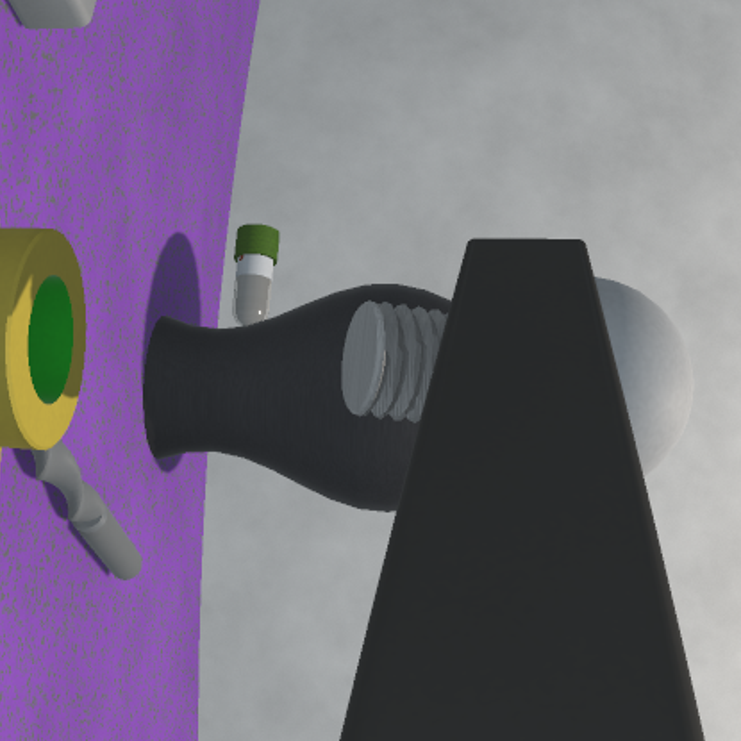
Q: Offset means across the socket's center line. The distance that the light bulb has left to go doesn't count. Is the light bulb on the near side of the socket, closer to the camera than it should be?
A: No

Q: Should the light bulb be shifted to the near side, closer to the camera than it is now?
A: Yes

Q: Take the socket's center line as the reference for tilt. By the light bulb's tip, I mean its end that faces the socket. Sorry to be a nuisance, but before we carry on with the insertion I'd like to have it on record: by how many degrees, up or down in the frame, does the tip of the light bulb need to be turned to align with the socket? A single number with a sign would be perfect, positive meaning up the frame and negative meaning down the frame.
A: -5°

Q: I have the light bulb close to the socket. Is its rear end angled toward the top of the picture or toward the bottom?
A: Bottom

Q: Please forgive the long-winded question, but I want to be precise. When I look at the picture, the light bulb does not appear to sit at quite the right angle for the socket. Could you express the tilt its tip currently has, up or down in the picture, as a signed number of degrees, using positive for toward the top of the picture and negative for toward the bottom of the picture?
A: +5°

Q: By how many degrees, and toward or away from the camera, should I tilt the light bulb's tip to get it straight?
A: 21 degrees, away from the camera.

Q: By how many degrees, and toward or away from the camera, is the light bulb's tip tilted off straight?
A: 21 degrees, toward the camera.

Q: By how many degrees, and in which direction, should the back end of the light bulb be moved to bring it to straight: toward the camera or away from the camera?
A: 21°, toward the camera
